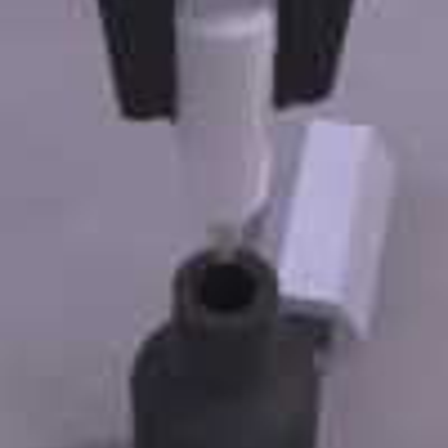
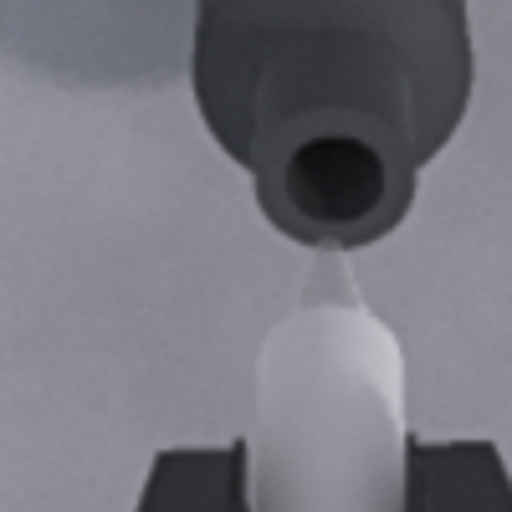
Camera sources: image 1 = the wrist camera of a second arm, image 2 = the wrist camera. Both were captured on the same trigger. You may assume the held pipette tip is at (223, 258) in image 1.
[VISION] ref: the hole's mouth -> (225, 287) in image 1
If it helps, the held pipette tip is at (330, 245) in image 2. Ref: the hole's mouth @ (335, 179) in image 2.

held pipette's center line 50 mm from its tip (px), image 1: (224, 20)
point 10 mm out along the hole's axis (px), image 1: (225, 242)
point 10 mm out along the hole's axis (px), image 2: (336, 233)
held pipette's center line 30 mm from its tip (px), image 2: (330, 467)
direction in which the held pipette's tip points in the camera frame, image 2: [0.03, -0.47, 0.88]
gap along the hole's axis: 9.0 mm
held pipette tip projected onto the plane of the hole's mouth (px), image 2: (329, 197)
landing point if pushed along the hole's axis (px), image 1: (223, 298)

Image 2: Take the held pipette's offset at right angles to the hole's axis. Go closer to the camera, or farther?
Closer.

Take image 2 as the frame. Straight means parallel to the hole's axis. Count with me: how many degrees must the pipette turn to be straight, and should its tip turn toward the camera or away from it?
5.5 degrees, away from the camera.

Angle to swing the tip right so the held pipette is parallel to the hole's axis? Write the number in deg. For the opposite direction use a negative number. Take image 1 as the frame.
0.0
